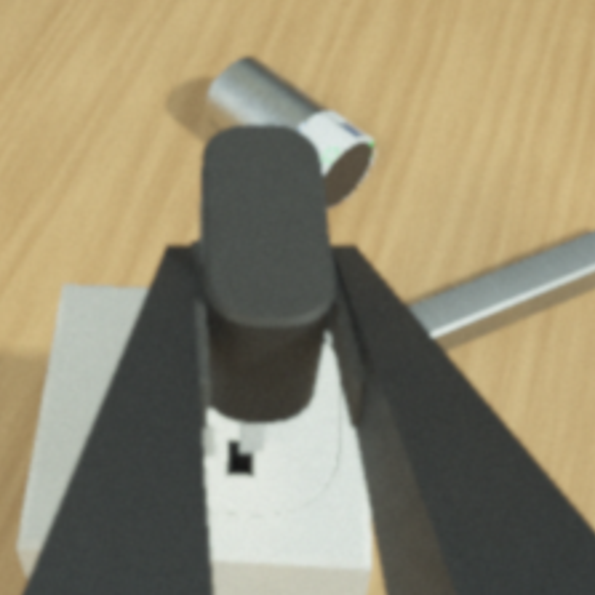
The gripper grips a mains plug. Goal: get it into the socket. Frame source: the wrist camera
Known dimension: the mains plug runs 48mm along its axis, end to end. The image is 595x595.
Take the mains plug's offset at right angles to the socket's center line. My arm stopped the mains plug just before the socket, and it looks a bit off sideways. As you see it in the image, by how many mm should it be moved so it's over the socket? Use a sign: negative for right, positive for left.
+1 mm
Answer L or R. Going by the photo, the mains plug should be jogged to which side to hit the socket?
L
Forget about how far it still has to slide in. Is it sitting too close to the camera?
Yes
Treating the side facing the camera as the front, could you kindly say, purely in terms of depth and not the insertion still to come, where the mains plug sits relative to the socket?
In front of it
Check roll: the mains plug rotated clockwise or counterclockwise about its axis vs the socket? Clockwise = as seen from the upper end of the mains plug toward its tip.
counterclockwise
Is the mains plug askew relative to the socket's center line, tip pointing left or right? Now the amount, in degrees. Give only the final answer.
left, 3.3 degrees
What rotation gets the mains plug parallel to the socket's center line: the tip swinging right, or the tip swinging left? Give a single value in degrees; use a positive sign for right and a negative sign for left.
+3.3
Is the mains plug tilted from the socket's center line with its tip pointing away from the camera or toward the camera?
away
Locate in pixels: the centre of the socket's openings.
(243, 406)
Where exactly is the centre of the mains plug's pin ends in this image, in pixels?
(247, 382)
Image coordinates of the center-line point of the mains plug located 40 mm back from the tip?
(262, 247)
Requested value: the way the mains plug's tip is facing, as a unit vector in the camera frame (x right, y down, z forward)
[0.00, 0.61, 0.79]
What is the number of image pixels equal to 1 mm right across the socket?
5.4
